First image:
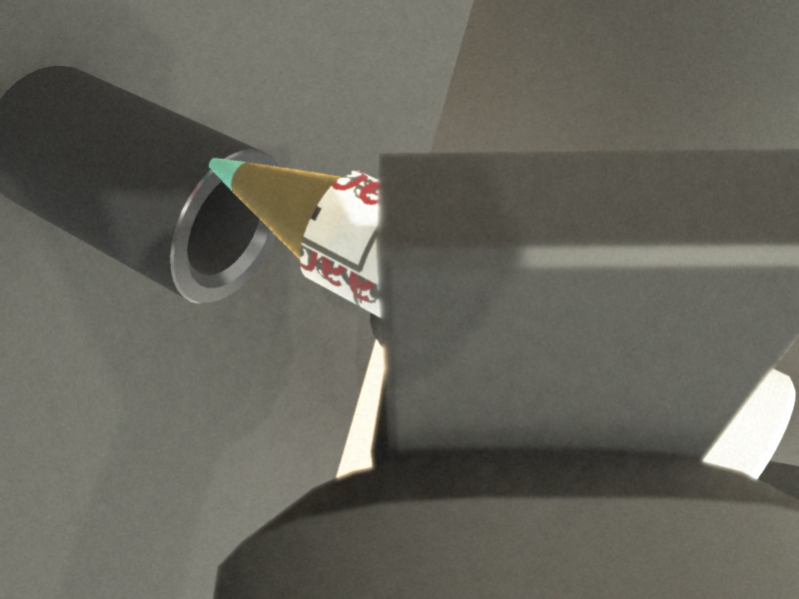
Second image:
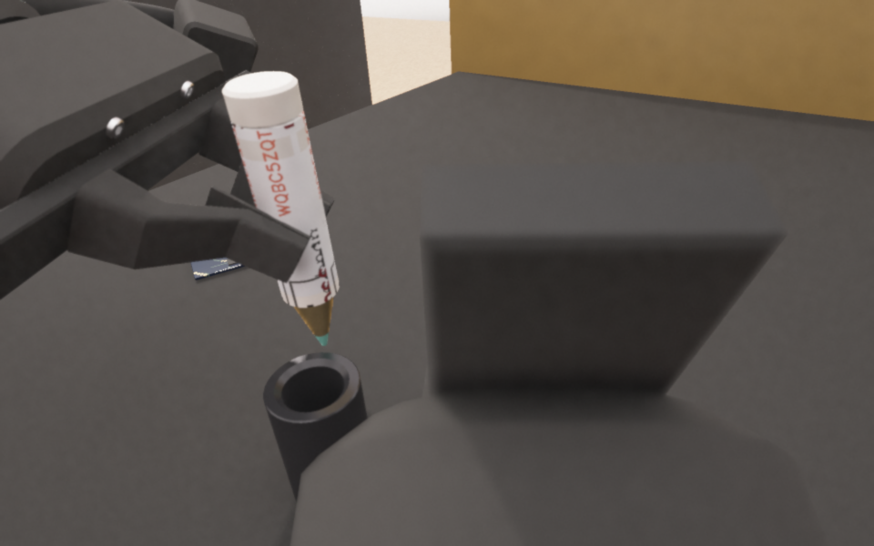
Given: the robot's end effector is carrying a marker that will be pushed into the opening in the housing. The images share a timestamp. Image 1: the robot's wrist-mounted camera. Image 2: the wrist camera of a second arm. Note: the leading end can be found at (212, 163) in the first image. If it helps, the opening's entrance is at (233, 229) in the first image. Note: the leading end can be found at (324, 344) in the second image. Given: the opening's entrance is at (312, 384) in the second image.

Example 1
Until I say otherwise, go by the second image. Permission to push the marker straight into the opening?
No. Tilt the marker's tail end 3 degrees farther from the camera, pivoting on its leading end. Shift the marker 6.8 mm left and 16.6 mm closer to the camera. Then slide it straight in.
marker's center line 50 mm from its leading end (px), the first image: (480, 300)
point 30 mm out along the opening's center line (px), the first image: (367, 296)
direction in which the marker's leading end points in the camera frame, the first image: [-0.84, -0.45, 0.29]
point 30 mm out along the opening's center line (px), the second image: (293, 309)
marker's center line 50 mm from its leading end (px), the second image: (293, 221)
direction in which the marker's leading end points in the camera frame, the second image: [0.06, 0.80, 0.59]
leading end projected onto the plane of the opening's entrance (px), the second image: (324, 346)
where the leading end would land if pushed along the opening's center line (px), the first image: (207, 160)
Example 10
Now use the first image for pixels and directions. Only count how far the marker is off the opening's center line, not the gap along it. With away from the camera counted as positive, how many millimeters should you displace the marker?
15.6 mm
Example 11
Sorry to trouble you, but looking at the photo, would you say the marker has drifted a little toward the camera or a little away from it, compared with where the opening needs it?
toward
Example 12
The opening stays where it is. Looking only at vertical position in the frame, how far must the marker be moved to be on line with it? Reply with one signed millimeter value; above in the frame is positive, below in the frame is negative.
-8.8 mm
